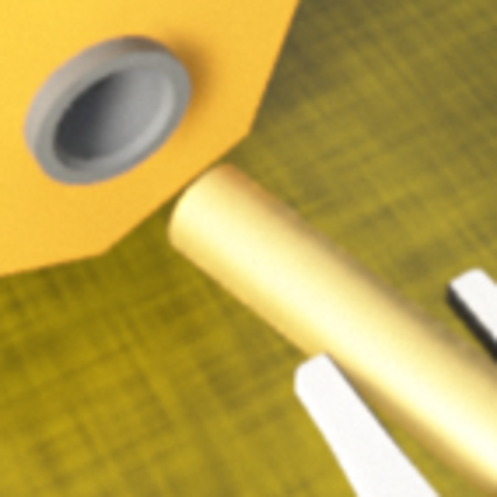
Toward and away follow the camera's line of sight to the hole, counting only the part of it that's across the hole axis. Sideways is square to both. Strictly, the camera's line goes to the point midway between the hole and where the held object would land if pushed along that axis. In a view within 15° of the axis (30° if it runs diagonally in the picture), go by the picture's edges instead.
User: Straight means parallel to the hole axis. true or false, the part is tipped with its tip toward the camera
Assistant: true

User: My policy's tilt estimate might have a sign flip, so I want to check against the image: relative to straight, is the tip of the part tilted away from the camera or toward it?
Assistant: The tip is tilted toward the camera.

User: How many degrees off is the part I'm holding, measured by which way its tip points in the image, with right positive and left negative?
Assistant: -14°

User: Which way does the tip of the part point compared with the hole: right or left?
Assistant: Left

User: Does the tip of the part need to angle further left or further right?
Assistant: Further right

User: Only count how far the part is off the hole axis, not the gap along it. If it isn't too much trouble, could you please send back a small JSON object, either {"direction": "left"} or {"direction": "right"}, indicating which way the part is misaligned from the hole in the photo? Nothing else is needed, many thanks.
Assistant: {"direction": "right"}

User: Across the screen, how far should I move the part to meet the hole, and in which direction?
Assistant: 3.6 mm to the left
